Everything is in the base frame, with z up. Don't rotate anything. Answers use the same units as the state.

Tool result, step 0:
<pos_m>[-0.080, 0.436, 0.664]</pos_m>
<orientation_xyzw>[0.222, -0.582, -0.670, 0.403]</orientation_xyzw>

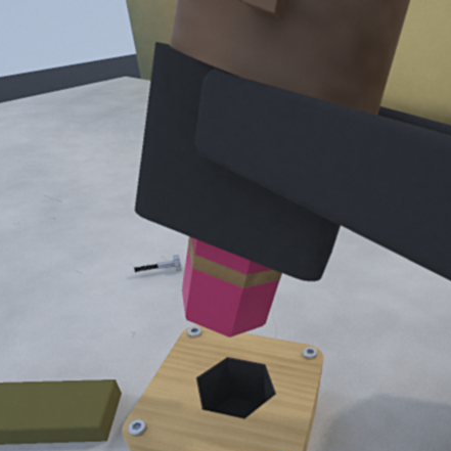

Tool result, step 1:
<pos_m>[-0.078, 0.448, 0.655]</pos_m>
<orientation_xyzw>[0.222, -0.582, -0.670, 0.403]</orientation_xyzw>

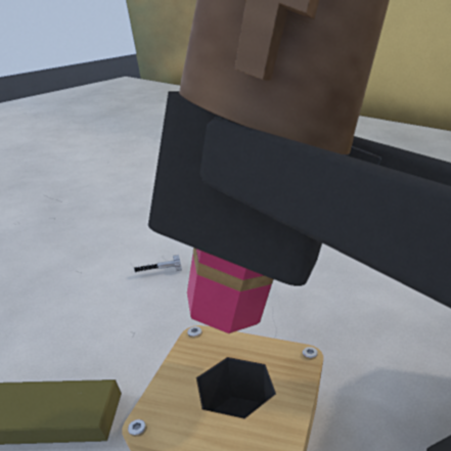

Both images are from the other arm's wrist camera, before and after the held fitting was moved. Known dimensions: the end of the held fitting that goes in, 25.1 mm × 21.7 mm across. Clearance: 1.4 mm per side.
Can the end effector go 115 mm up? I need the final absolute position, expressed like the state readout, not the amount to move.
[-0.078, 0.448, 0.770]
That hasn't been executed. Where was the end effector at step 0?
[-0.080, 0.436, 0.664]
